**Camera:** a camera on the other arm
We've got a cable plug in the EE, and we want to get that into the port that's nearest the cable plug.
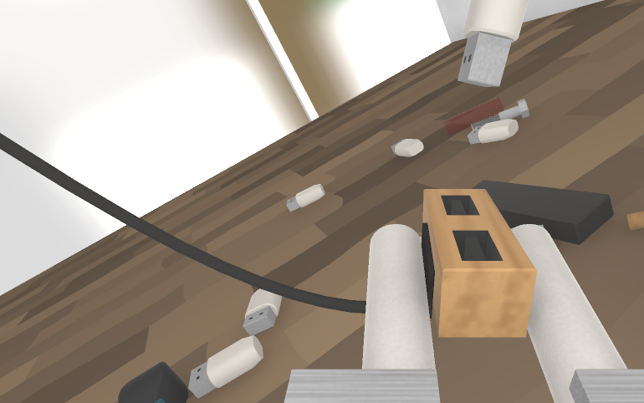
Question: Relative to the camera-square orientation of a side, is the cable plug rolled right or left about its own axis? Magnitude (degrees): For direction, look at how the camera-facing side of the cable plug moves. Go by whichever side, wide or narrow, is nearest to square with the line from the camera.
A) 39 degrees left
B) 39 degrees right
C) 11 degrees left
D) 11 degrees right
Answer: D

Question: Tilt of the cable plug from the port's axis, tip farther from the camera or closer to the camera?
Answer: Closer

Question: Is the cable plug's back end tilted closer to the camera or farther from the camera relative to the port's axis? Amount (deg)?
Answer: Farther, 8 degrees

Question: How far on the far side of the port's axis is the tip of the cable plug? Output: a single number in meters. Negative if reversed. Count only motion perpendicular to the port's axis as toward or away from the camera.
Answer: 0.0083

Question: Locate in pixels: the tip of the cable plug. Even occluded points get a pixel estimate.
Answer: (477, 83)

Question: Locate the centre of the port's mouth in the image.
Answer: (459, 204)

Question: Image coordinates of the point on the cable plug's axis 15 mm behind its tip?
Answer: (494, 17)

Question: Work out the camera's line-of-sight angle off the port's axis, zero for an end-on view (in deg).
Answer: 70 degrees

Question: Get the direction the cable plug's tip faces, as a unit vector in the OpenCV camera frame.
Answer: [-0.20, 0.92, 0.34]

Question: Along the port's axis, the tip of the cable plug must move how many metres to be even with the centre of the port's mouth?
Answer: 0.0292 m

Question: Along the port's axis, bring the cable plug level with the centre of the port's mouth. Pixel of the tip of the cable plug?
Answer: (467, 195)

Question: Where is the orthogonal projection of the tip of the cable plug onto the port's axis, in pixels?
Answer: (468, 86)
